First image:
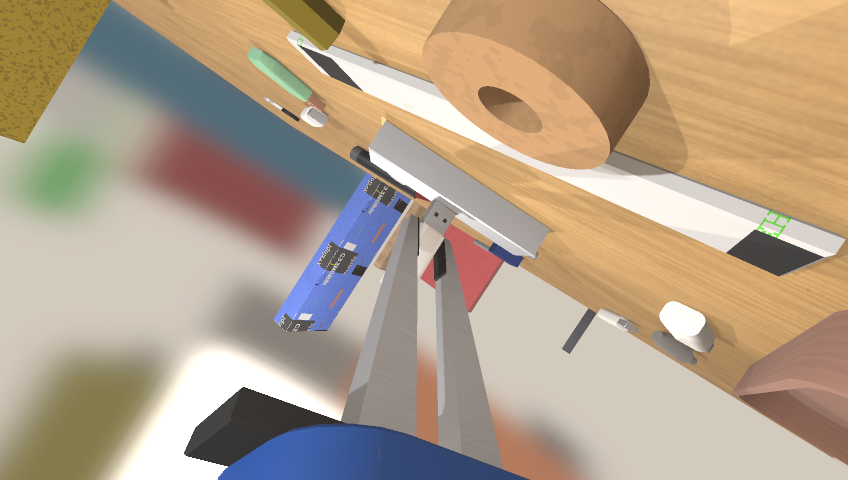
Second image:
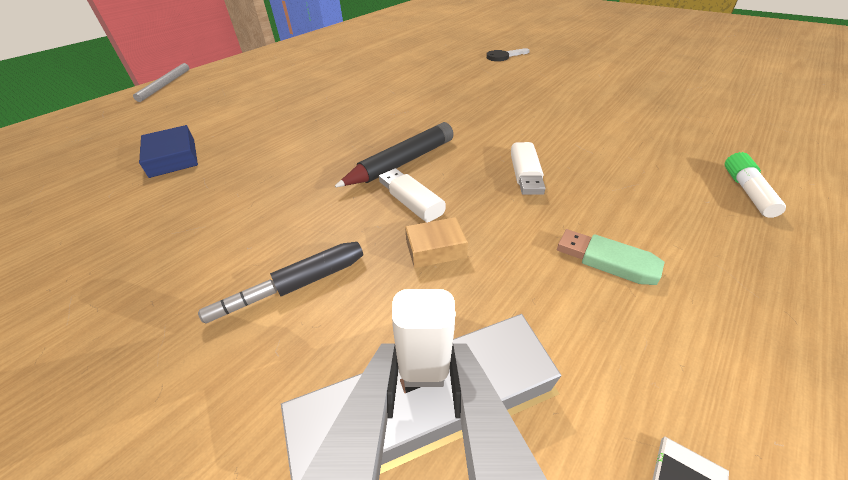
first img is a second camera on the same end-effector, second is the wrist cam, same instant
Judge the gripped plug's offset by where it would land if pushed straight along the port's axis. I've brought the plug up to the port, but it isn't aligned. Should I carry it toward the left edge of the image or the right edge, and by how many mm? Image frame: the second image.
The left edge, 1 mm

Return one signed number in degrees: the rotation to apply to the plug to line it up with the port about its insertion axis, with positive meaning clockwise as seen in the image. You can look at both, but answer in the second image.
-21.5

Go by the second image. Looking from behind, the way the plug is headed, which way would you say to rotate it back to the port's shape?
Counterclockwise.

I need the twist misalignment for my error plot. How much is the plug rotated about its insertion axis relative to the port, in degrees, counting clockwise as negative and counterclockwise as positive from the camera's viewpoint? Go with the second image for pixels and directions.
-21.5°
